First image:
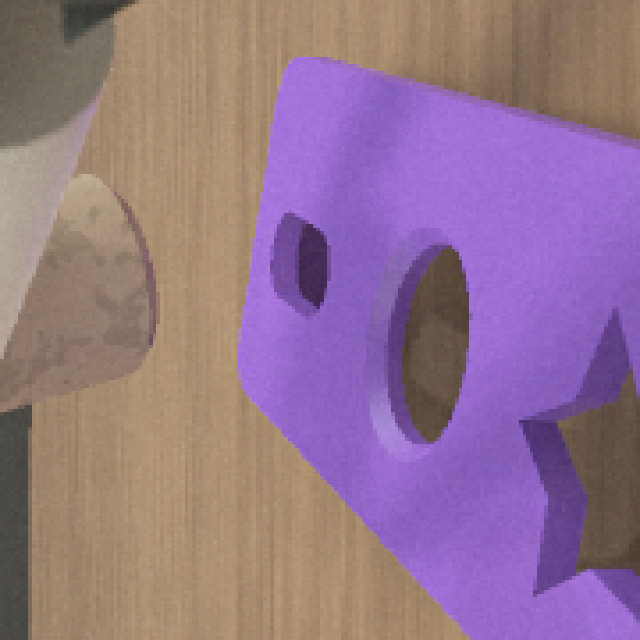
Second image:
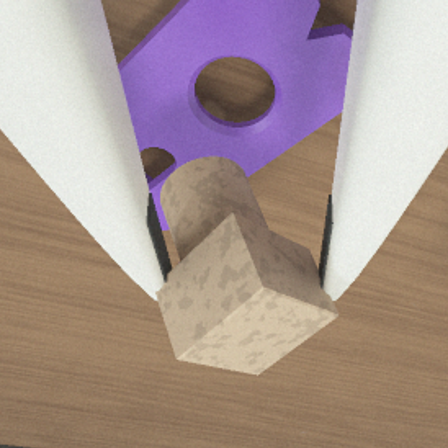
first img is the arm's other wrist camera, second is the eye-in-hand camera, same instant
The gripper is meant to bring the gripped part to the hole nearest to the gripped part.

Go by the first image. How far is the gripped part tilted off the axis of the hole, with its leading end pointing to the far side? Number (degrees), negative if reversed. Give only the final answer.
9.6
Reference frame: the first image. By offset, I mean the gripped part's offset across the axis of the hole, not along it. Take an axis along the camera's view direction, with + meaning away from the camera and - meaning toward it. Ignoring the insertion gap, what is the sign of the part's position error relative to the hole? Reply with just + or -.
+
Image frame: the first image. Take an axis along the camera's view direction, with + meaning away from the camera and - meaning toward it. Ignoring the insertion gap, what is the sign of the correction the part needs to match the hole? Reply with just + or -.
-
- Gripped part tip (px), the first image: [119, 272]
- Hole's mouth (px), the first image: [413, 345]
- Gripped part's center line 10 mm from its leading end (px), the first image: [45, 293]
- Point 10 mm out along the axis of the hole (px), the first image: [337, 343]
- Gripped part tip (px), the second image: [202, 186]
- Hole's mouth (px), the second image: [235, 98]
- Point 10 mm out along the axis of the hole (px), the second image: [234, 121]
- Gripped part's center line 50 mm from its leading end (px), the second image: [259, 335]
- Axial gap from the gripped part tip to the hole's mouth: 37.7 mm
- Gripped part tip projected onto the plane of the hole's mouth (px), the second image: [207, 93]
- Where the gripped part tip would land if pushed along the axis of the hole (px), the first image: [409, 282]
